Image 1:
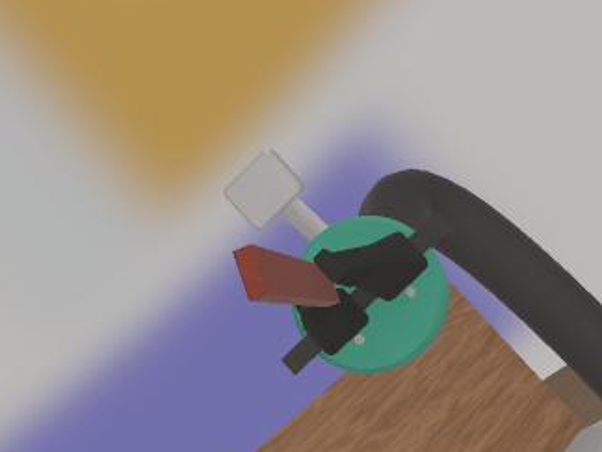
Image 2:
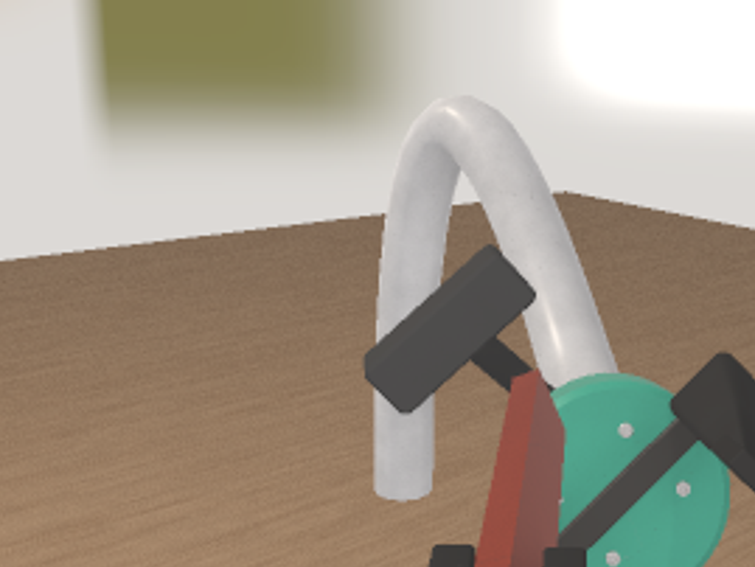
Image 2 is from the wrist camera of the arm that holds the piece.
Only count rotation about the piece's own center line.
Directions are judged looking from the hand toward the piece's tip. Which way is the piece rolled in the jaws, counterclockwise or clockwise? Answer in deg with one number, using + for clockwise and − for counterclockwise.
-23

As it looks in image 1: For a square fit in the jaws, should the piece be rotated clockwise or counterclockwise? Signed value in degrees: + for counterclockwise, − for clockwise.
23
